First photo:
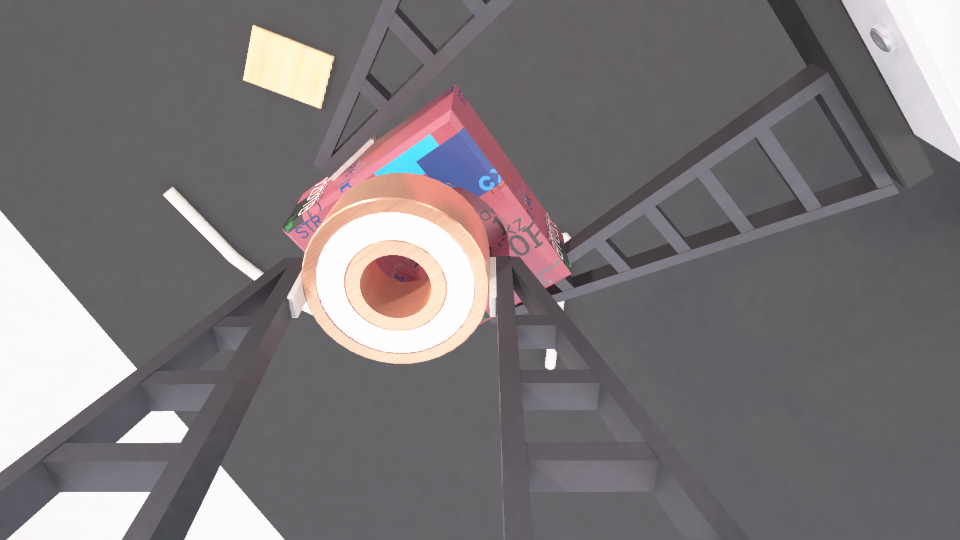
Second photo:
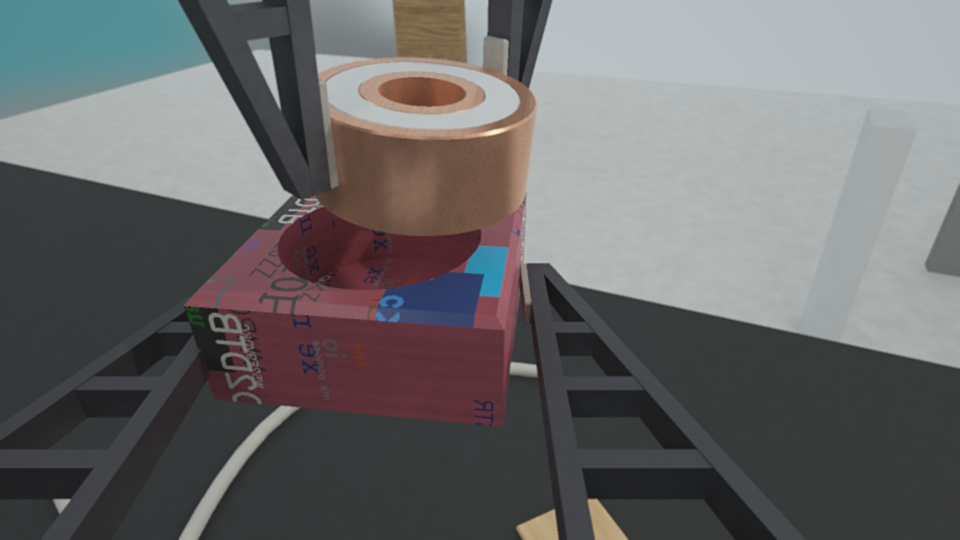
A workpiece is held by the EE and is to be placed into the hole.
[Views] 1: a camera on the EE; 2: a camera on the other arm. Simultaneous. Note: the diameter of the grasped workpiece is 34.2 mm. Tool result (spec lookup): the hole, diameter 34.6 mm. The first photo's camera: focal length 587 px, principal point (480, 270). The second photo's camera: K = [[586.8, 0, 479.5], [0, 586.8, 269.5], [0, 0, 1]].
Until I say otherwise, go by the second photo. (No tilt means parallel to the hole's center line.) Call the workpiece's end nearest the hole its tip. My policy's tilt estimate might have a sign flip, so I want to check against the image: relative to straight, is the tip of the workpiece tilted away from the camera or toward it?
The tip is tilted away from the camera.
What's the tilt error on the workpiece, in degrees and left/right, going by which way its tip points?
4° left
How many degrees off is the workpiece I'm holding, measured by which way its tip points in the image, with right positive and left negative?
-4°
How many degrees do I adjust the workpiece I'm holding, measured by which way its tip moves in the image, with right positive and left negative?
4°
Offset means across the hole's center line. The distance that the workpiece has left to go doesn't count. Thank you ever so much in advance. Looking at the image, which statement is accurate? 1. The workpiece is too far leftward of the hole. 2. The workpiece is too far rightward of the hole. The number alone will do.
2
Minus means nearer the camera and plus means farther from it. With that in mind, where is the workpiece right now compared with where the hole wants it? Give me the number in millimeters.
-1.9 mm
